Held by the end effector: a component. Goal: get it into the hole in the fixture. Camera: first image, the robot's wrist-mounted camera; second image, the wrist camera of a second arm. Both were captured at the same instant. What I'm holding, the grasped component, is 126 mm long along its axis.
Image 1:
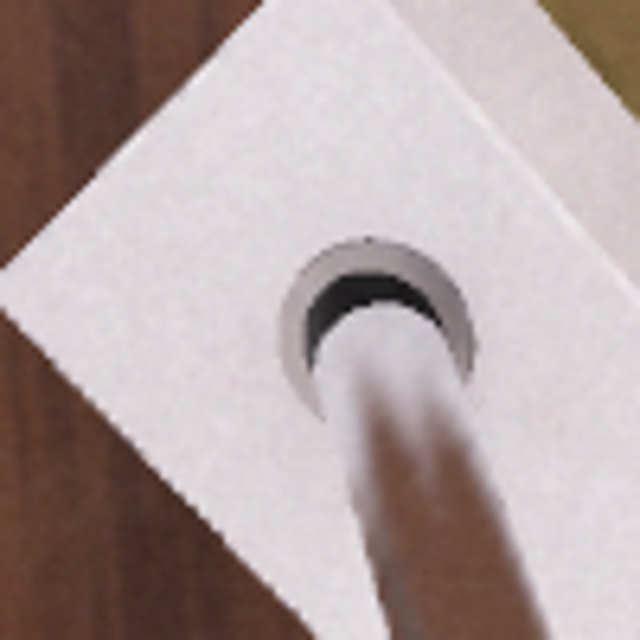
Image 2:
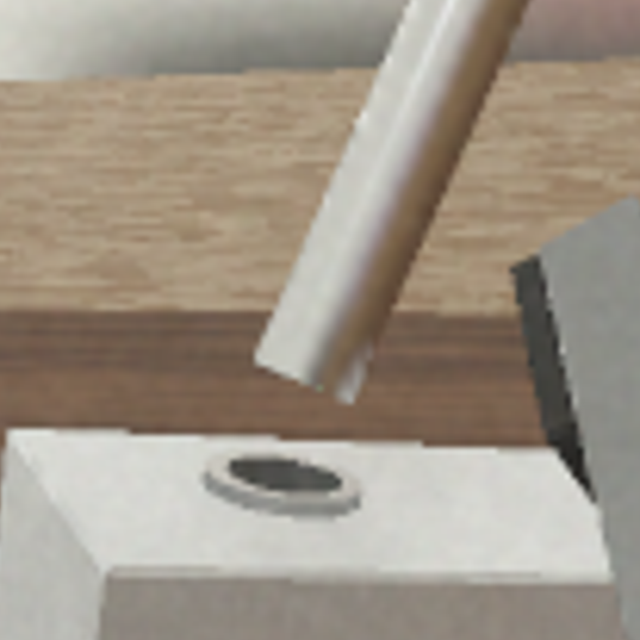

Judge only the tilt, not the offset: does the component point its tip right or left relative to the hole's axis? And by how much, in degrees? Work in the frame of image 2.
Left, 15°
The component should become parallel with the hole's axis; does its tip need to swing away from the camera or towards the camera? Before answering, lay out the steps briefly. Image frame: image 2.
If it were straight, the component would be seen about 76° from end-on
It's seen about 90° from end-on
Its tail end leans 90 - 76 = 14° away from the camera, so its tip points towards the camera
Answer: Away
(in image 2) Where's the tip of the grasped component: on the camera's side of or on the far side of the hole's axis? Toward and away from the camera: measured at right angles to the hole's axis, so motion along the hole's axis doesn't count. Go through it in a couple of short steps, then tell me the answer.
Image 2: tip at (302, 382), hole at (284, 475)
Image 1: tip at (383, 370), hole at (374, 344)
Let g be the gap along the axis, d the offset away from image 2's camera, and s the offset to the right in image 2
s ≈ 0.3 mm
In image 2 it looks 7.5 mm out along the axis: 0.96 g + 0.29 d = 7.5
In image 1 it looks 0.9 mm out along the axis: 0.32 g - 0.8 d + 0.5 s = 0.9
Solving: g = 7.2 mm, d = 2.0 mm
Answer: Far side
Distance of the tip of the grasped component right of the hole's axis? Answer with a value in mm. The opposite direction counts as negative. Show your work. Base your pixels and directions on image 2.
Tip at (302, 382), hole at (284, 475)
Gap along the axis ≈ 7.2 mm
Pushed straight in, it lands at (289, 468)
Its miss has a component of 4.2 px right
Scale that way ≈ 12.46 px/mm
Offset = 4.2 / 12.46 = 0.3 mm
Answer: +0.3
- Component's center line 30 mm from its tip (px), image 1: (460, 604)
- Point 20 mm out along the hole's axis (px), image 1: (309, 434)
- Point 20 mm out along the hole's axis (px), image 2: (321, 227)
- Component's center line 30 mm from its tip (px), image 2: (457, 31)
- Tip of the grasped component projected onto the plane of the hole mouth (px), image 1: (404, 339)
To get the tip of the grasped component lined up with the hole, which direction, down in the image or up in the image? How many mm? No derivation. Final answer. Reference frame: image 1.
Down, 0.4 mm
